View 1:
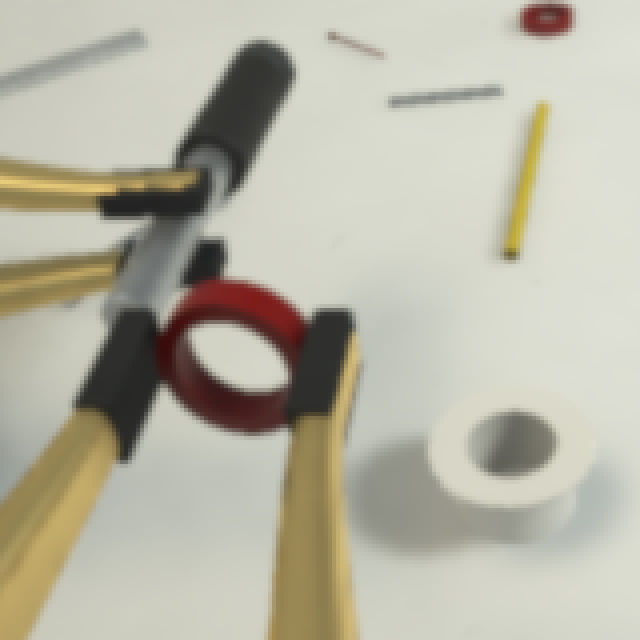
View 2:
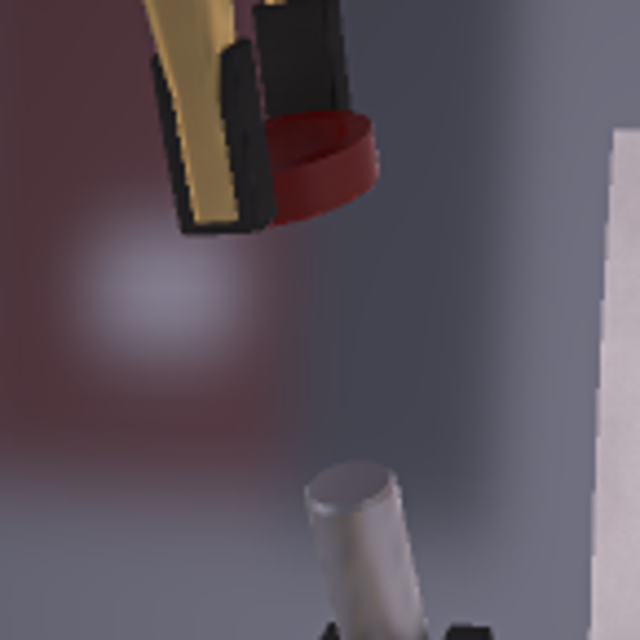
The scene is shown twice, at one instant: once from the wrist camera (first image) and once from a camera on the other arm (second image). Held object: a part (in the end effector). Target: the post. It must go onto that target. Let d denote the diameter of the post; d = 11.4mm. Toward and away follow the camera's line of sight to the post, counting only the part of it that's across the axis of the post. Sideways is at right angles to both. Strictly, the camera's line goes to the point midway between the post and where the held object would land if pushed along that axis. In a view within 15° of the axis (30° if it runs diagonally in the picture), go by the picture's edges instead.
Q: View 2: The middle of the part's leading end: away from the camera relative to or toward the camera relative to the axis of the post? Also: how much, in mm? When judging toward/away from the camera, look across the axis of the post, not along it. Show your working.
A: View 2: leading end at x=290, y=191, post at x=348, y=482
View 1: leading end at x=244, y=344, post at x=127, y=322
Let g be the gap along the axis, d the offset away from view 2's camera, and s the offset to the right in view 2
s ≈ -0.5 mm
In view 2 it looks 40.0 mm out along the axis: 0.86 g + 0.5 d = 40.0
In view 1 it looks -5.6 mm out along the axis: 0.67 g - 0.64 d + 0.38 s = -5.6
Solving: g = 25.9 mm, d = 35.5 mm
So: Away, 35.5 mm
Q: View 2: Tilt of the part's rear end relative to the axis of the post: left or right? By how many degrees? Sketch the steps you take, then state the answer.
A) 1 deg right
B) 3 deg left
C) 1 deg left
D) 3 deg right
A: Leading end at x=290, y=191
10 mm back along its center line: x=277, y=121
If it were straight, that would be at x=280, y=119
The difference has a component of 3.4 px left
At about 7.5 px/mm, that's 3.4 / 7.5 = 0.5 mm
Its rear end leans asin(0.5 / 10) = 3° that way, so its leading end points right
So: B
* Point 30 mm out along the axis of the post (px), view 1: x=74, y=428
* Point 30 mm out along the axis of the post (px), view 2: x=303, y=243
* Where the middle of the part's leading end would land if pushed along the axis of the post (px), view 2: x=320, y=361
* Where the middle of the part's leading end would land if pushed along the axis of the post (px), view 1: x=278, y=254
